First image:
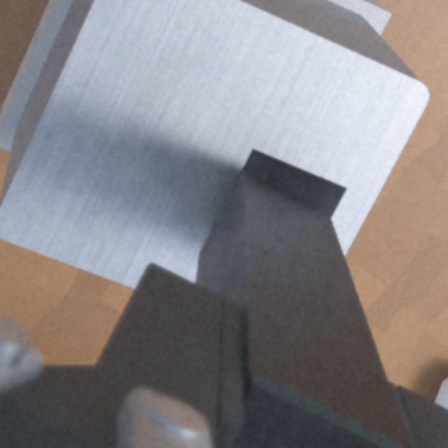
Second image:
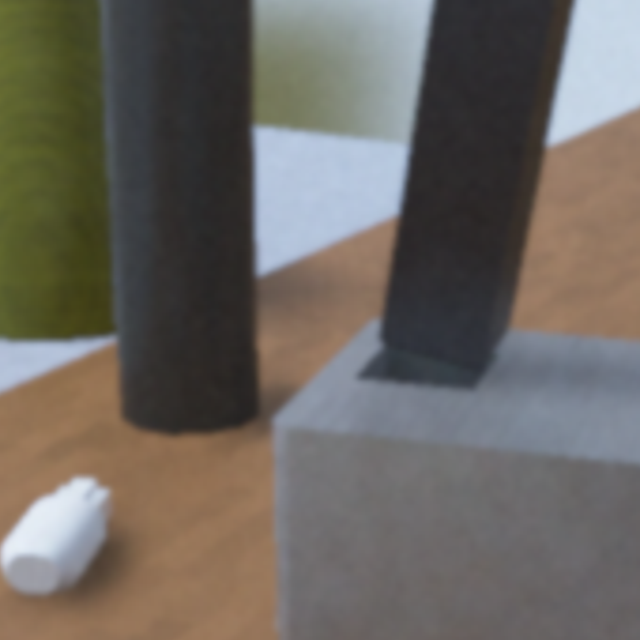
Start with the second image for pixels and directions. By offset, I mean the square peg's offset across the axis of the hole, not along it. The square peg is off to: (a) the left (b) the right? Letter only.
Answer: b
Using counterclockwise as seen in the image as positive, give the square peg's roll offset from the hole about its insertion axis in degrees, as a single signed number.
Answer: -2
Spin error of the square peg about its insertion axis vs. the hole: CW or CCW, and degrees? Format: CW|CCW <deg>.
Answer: CW 2
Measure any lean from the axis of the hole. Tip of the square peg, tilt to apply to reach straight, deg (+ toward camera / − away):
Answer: 9°
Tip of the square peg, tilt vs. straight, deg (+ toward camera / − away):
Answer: -9°
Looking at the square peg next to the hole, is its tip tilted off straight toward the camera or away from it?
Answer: Its tip is tilted off away from the camera.
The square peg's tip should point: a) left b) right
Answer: b
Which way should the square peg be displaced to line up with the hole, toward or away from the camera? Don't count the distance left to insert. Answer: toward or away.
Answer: toward
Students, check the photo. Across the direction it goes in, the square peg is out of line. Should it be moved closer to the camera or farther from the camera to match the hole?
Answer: Closer
